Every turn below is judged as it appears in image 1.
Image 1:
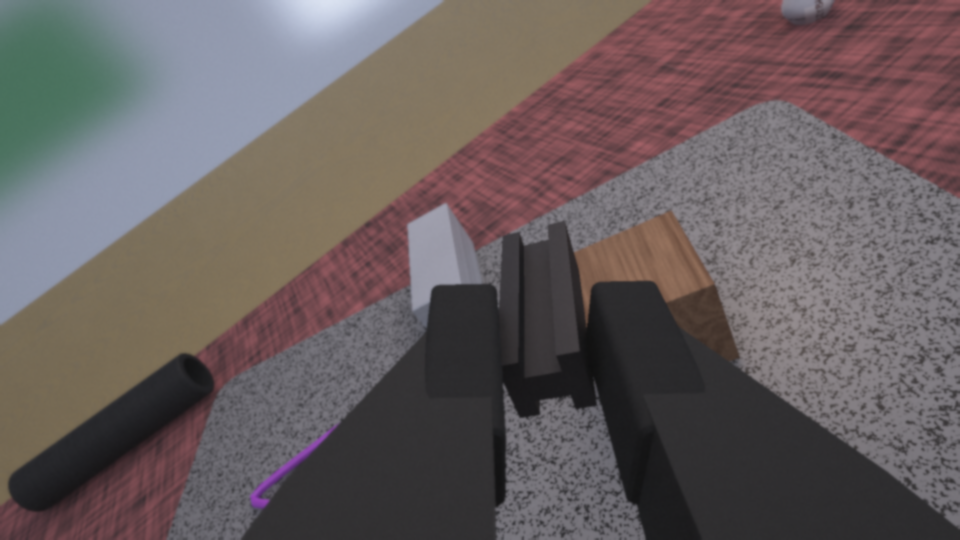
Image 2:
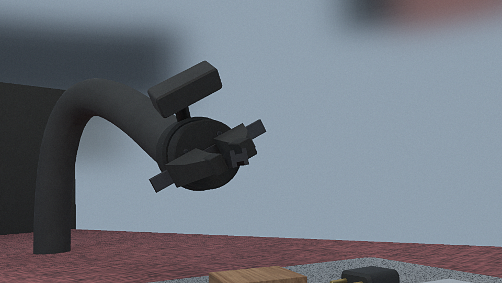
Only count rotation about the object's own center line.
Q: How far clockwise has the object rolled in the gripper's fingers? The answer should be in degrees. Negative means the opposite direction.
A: -18

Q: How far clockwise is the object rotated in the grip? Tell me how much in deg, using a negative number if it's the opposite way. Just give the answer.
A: -18
